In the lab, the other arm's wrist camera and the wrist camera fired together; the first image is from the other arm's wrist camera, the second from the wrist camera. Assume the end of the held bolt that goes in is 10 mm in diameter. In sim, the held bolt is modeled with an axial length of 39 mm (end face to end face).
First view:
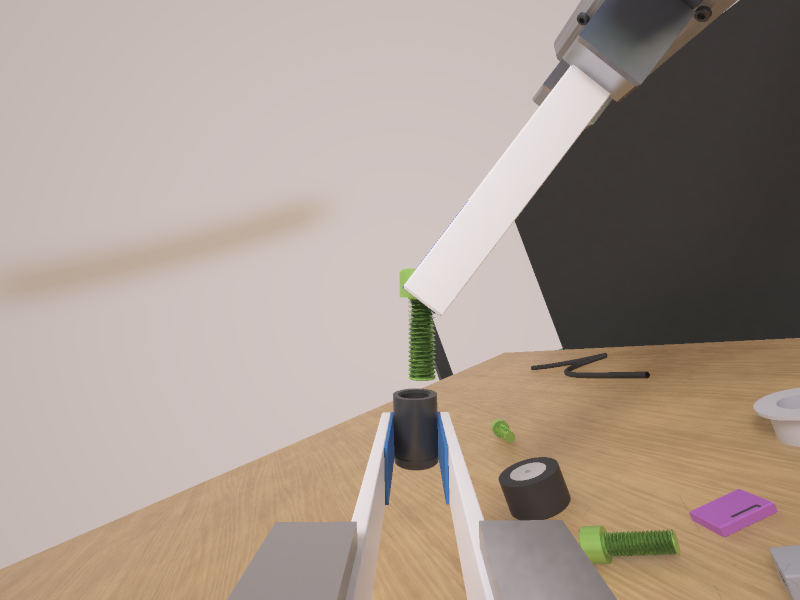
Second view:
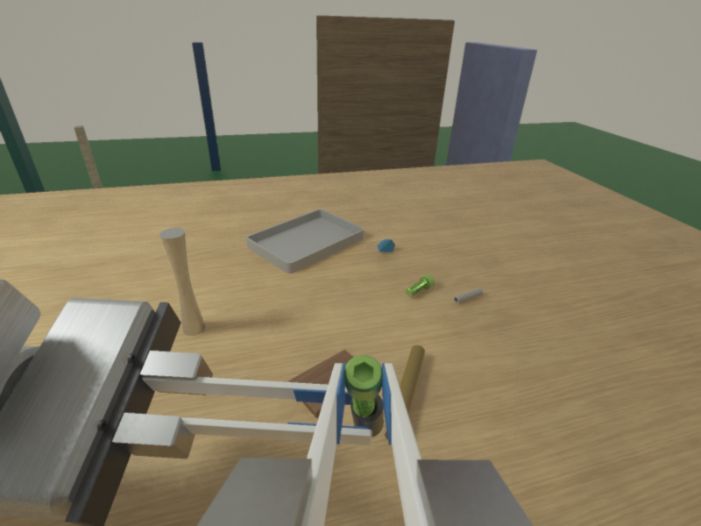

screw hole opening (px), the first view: [414, 393]
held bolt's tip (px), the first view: [422, 378]
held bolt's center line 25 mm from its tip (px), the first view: [421, 308]
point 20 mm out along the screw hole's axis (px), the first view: [413, 338]
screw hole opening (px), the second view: [366, 405]
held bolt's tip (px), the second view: [363, 406]
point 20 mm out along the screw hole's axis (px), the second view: [365, 388]
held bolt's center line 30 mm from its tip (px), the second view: [363, 381]
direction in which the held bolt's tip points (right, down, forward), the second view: [0.03, 0.63, 0.78]
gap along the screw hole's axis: 5.8 mm
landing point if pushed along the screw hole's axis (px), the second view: [364, 410]
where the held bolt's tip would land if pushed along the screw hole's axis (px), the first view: [422, 394]

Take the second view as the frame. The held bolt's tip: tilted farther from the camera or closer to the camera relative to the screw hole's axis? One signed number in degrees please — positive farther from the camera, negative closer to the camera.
1

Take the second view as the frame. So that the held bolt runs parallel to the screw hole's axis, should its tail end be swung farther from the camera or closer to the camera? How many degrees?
farther, 1 degree

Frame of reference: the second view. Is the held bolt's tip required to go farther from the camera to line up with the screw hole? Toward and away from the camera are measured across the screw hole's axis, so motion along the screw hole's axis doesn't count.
yes

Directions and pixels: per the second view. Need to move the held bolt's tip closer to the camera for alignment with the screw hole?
no
